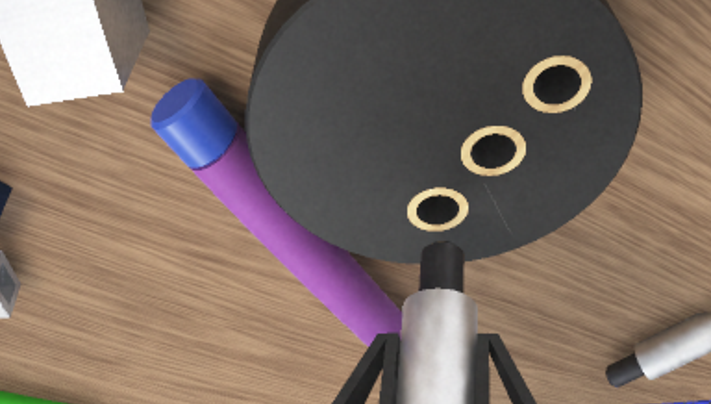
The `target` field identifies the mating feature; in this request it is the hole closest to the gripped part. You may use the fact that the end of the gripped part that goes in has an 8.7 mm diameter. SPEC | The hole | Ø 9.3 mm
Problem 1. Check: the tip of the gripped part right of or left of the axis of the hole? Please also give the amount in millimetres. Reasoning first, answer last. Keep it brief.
Tip at [443, 250], hole at [437, 210]
Gap along the axis ≈ 11.3 mm
Pushed straight in, it lands at [438, 209]
Its miss has a component of 0.3 px right
Scale that way ≈ 4.69 px/mm
Offset = 0.3 / 4.69 = 0.1 mm
=> Right, 0.1 mm
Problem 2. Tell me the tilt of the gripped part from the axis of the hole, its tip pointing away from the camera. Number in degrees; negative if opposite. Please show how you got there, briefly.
If it were straight, the gripped part would be seen about 50° from end-on
It's seen about 53° from end-on
Its tail end leans 53 - 50 = 3° away from the camera, so its tip points toward the camera
=> -3
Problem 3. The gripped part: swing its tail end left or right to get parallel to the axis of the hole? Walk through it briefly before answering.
Tip at [443, 250]
30 mm back along its center line: [437, 385]
If it were straight, that would be at [460, 379]
The difference has a component of 23.9 px left
At about 5.64 px/mm, that's 23.9 / 5.64 = 4.2 mm
Its tail end leans asin(4.2 / 30) = 8° that way, so its tip points right
=> Right
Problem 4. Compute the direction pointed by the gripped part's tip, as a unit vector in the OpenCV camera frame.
[0.00, -0.79, 0.61]
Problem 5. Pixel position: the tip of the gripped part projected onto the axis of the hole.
[442, 250]
